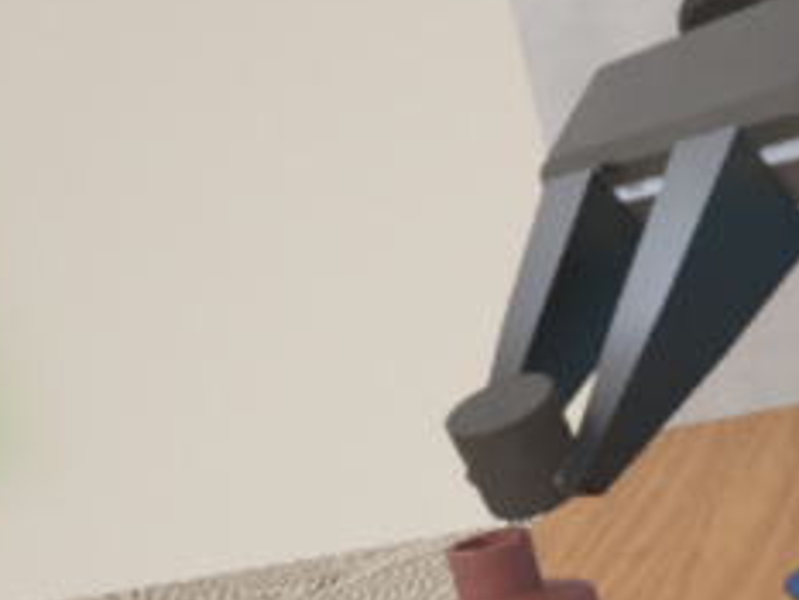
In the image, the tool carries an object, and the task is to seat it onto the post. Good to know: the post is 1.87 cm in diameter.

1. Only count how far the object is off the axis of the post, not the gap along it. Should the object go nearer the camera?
Yes

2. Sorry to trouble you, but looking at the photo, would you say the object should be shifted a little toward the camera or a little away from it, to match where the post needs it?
toward

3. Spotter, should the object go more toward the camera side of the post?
Yes

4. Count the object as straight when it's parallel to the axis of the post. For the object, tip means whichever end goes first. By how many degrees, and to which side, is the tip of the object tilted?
10° to the right

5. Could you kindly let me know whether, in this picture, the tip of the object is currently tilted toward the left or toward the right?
The tip is tilted toward the right.

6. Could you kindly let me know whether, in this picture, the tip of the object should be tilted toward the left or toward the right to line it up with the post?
The tip should be tilted toward the left.

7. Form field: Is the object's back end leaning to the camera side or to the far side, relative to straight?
The back end leans 16° to the camera side.

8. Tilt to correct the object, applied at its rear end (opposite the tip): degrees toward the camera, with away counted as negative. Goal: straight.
-16°

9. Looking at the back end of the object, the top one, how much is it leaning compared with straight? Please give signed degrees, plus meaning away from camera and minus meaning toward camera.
-16°

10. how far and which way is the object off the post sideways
13.8 mm right
